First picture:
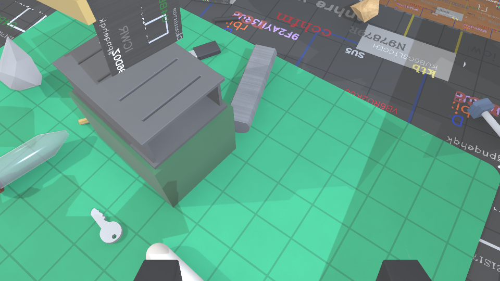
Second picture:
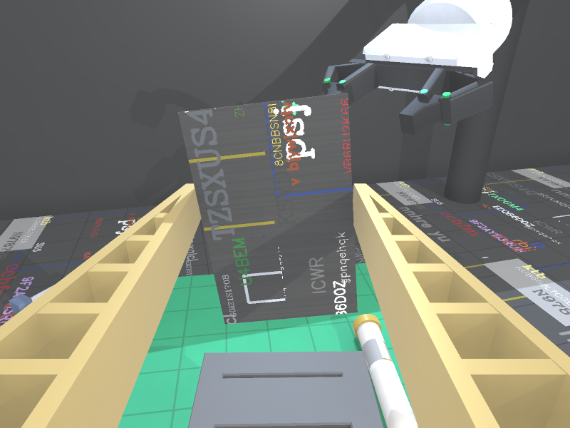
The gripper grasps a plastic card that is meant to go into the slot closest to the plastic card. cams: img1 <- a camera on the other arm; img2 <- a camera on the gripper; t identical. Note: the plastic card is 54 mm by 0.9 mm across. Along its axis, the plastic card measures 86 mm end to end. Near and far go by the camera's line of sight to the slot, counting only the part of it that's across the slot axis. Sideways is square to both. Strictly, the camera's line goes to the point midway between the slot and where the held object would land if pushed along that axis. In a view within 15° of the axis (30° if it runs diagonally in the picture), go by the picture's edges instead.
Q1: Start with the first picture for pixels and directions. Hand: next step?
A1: Tilt the plastic card's top 5.6° to the left and 3.0° toward the viewer, pivoting on its lower end. Move the plastic card 6.2 mm to the right and 4.5 mm toward the viewer. Then push it straight in.
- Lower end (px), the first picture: (149, 56)
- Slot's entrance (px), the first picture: (172, 96)
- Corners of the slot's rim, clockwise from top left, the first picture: (143, 118), (198, 75), (200, 76), (144, 120)
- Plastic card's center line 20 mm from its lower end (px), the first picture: (143, 29)
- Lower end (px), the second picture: (290, 317)
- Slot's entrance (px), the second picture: (282, 375)
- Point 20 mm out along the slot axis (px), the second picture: (282, 341)
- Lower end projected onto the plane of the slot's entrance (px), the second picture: (290, 387)
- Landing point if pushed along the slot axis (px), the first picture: (163, 94)
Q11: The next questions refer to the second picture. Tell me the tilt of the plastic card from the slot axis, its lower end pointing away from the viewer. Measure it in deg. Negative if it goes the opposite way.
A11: 0.3
